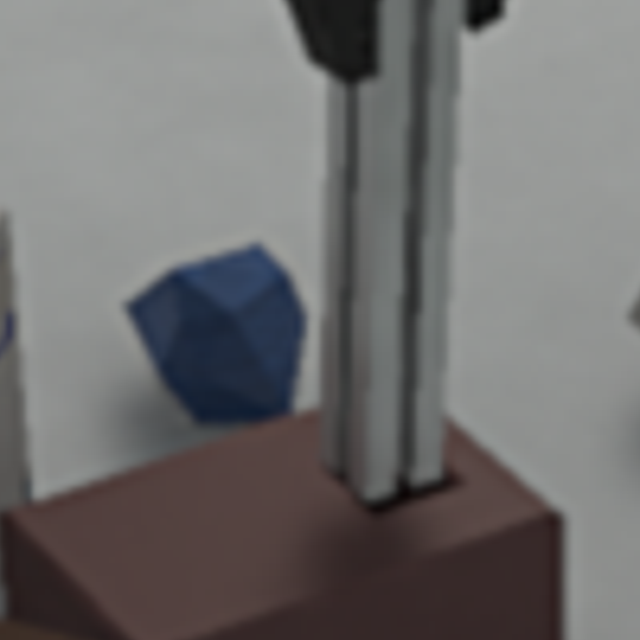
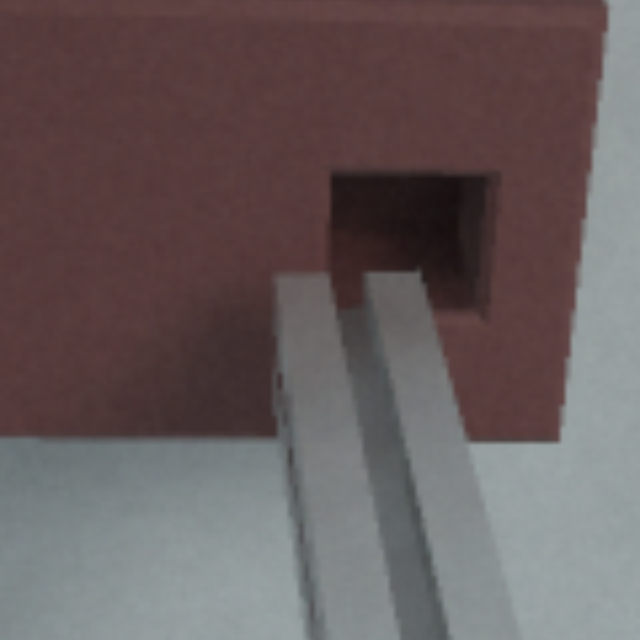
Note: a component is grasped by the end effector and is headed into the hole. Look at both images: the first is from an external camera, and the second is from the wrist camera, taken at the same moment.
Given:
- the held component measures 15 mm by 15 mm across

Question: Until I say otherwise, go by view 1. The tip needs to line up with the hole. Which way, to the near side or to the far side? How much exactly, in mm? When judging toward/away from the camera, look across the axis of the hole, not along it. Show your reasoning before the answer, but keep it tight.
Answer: View 1: tip at (379, 468), hole at (392, 473)
View 2: tip at (345, 335), hole at (406, 248)
Let g be the gap along the axis, d the offset away from view 1's camera, and s the offset to the right in view 1
s ≈ -2.2 mm
In view 1 it looks 1.0 mm out along the axis: 0.84 g + 0.55 d = 1.0
In view 2 it looks 7.9 mm out along the axis: 0.47 g - 0.65 d + 0.6 s = 7.9
Solving: g = 7.1 mm, d = -9.0 mm
So: 9.0 mm to the far side
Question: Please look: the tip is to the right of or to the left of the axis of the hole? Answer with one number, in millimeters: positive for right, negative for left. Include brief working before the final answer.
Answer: Tip at (379, 468), hole at (392, 473)
Gap along the axis ≈ 7.1 mm
Pushed straight in, it lands at (380, 503)
Its miss has a component of 12.9 px left
Scale that way ≈ 5.87 px/mm
Offset = 12.9 / 5.87 = 2.2 mm
So: -2.2
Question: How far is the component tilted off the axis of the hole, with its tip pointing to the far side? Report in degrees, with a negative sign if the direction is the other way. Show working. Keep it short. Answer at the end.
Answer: If it were straight, the component would be seen about 57° from end-on
It's seen about 58° from end-on
Its rear end leans 58 - 57 = 1° to the far side, so its tip points to the near side
So: -1
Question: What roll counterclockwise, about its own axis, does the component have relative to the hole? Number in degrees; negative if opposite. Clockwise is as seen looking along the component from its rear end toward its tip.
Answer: 1
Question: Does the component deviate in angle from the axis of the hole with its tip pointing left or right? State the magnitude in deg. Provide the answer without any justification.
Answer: 2 degrees left
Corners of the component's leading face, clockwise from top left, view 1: (318, 459), (392, 436), (441, 476), (366, 500)
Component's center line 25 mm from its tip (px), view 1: (384, 337)
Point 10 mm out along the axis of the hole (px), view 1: (392, 424)
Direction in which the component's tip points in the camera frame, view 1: [-0.04, 0.78, 0.63]
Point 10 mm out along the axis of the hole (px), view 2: (413, 294)
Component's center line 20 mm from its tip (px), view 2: (366, 440)
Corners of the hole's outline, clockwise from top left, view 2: (332, 177), (488, 180), (476, 316), (325, 315)
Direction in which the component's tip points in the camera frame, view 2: [-0.13, -0.49, 0.86]
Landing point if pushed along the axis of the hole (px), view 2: (342, 302)
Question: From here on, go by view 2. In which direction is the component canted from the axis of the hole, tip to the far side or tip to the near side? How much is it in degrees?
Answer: 1 degree to the near side
